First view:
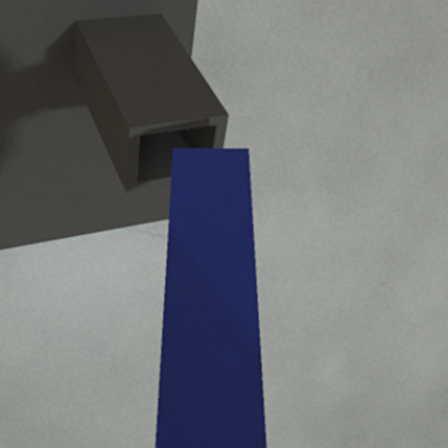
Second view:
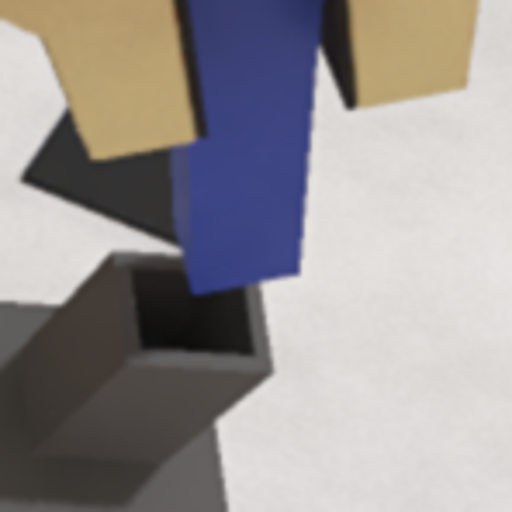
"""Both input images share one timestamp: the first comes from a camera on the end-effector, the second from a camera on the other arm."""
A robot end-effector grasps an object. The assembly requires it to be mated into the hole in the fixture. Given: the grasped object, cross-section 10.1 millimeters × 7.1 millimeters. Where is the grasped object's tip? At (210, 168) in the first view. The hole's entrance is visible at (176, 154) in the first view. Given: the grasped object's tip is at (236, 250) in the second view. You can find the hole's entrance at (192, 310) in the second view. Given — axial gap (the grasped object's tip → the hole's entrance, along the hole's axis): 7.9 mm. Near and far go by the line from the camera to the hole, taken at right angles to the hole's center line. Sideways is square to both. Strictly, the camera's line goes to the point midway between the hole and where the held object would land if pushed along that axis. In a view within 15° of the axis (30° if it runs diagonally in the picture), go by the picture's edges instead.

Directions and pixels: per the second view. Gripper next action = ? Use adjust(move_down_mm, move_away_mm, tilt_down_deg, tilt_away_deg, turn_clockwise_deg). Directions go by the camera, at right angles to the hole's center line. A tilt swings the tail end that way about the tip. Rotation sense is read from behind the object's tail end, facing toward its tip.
adjust(1.3, -3.6, 13, 17, 7)
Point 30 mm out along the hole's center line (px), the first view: (261, 309)
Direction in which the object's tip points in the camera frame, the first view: [0.00, -0.70, 0.71]
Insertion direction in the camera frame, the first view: [-0.37, -0.67, 0.65]
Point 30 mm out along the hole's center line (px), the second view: (318, 192)
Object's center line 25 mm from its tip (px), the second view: (238, 153)
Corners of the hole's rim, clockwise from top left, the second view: (130, 266), (243, 274), (255, 355), (141, 348)
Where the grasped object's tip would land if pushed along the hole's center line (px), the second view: (205, 280)
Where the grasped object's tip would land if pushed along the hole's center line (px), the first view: (190, 134)
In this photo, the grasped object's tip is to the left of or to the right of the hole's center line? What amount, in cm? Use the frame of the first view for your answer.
Right, 0.3 cm
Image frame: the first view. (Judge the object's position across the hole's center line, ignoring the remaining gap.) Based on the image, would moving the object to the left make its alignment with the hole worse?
No
